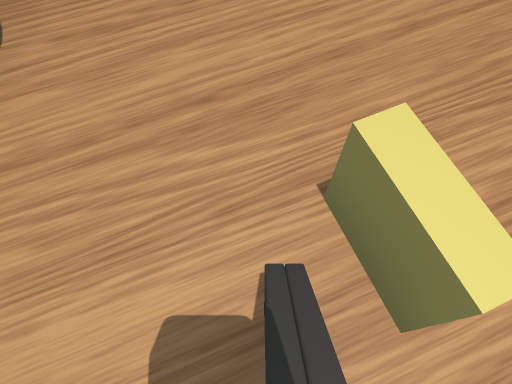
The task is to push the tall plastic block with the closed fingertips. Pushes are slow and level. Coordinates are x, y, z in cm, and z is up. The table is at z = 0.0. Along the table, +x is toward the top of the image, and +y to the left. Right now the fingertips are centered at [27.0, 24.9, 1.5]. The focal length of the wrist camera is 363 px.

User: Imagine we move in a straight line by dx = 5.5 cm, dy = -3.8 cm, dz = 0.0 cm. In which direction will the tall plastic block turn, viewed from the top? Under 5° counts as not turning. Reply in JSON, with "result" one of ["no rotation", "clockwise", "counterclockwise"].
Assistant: {"result": "clockwise"}

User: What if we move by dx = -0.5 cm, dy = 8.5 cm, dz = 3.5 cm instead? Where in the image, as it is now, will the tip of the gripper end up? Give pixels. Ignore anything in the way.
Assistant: [20, 282]

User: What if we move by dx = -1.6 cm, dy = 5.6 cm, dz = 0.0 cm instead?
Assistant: [141, 329]

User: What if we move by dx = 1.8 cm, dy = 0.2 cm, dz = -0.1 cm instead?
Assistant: [277, 245]
